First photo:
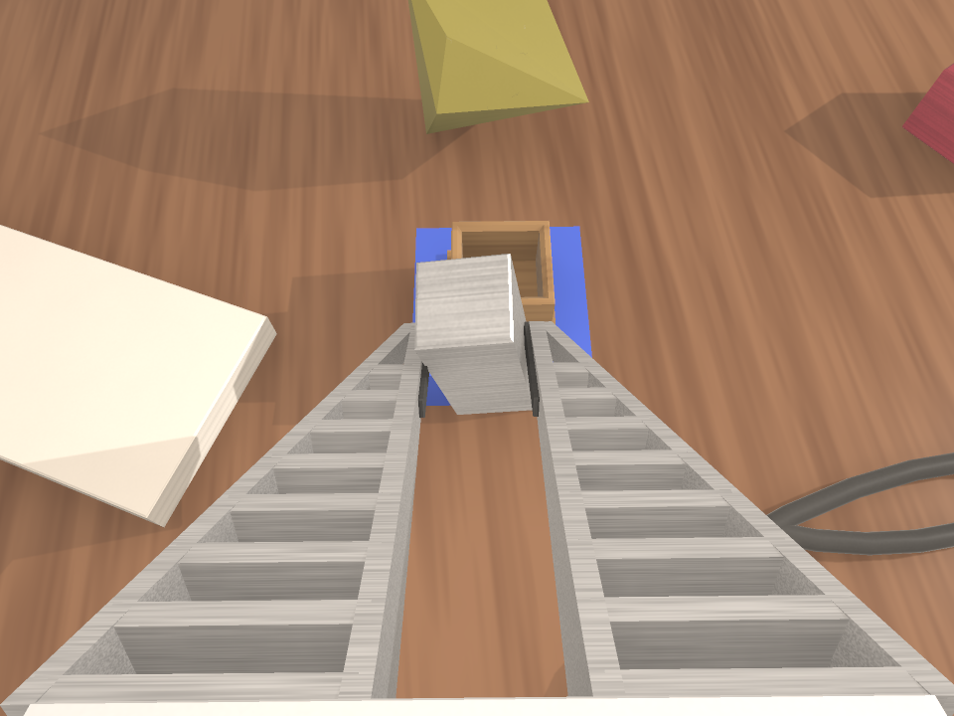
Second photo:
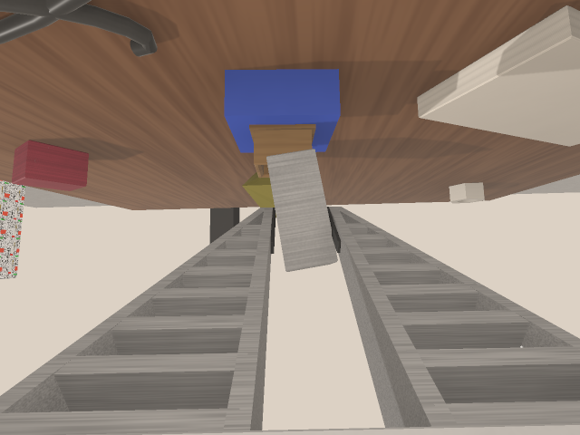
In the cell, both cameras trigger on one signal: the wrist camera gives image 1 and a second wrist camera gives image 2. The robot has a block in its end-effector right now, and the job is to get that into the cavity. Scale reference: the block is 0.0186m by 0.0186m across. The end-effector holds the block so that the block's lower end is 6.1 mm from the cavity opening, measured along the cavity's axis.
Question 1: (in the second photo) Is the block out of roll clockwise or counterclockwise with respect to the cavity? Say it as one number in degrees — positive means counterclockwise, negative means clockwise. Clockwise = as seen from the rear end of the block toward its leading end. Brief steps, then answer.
Across its leading end, its midline runs from (268,164) to (311,157)
Matched to the cavity, that would run from (268,164) to (311,157)
So it's rolled about 0°
Answer: 0
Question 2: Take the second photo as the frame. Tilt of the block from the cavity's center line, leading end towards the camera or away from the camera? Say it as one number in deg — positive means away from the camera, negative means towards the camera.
5
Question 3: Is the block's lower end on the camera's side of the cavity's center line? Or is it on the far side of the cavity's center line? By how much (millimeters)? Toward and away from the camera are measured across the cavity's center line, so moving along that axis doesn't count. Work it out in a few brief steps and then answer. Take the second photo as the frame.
The second photo: leading end at (290,161), cavity at (283,171)
The first photo: leading end at (494,376), cavity at (501,260)
Let g be the gap along the axis, d the offset away from the second photo's camera, and s the offset to the right in the second photo
s ≈ 3.2 mm
In the second photo it looks -4.1 mm out along the axis: 0.97 g + 0.26 d = -4.1
In the first photo it looks -28.5 mm out along the axis: 0.57 g + 0.82 d - 0.06 s = -28.5
Solving: g = 6.2 mm, d = -38.8 mm
Answer: 38.8 mm to the camera's side
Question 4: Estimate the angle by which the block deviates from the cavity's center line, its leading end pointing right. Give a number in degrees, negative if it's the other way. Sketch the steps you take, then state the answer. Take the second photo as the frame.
Leading end at (290,161)
30 mm back along its center line: (303,233)
If it were straight, that would be at (291,235)
The difference has a component of 12.2 px right
At about 2.57 px/mm, that's 12.2 / 2.57 = 4.7 mm
Its rear end leans asin(4.7 / 30) = 9° that way, so its leading end points left
Answer: -9
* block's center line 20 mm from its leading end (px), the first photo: (481,346)
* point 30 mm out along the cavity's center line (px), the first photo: (504,189)
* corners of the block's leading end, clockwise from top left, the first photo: (459,347), (528,341), (531,408), (459,413)
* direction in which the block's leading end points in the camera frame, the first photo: [0.16, 0.36, 0.92]
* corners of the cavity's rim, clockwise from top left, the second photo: (260,165), (305,165), (303,176), (263,176)
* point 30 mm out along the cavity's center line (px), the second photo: (284,227)
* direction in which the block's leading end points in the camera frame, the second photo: [-0.17, -0.96, 0.21]
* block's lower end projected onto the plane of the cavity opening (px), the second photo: (289,146)
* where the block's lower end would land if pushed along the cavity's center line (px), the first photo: (494,387)
